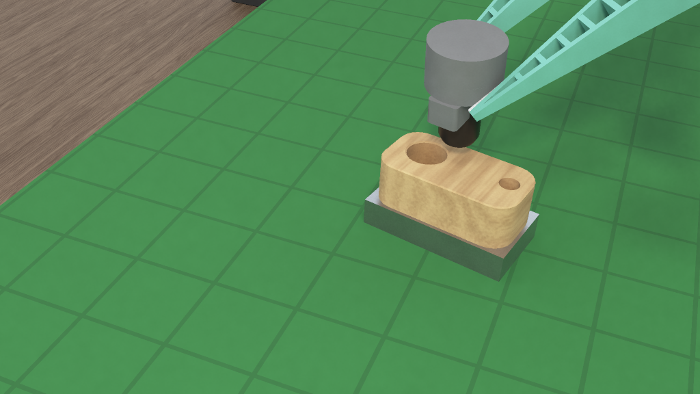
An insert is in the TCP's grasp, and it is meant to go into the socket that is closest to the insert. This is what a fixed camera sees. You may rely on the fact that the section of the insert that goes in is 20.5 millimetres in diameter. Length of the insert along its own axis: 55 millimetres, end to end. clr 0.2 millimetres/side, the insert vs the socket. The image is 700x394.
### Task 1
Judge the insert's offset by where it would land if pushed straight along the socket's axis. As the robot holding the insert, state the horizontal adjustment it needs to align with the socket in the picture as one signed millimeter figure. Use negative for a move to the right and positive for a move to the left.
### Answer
+14.6 mm
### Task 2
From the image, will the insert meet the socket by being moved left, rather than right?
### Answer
Yes
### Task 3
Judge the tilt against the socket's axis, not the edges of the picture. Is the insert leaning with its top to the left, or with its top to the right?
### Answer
Top to the left
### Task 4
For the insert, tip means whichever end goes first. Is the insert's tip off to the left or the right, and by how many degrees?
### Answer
The right, 2°
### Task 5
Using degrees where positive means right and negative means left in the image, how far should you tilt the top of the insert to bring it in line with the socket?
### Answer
2°
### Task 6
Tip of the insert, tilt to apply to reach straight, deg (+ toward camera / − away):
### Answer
6°
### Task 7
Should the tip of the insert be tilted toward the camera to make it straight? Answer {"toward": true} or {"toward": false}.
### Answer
{"toward": true}
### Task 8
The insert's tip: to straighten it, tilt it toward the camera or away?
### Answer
Toward, by 6°.
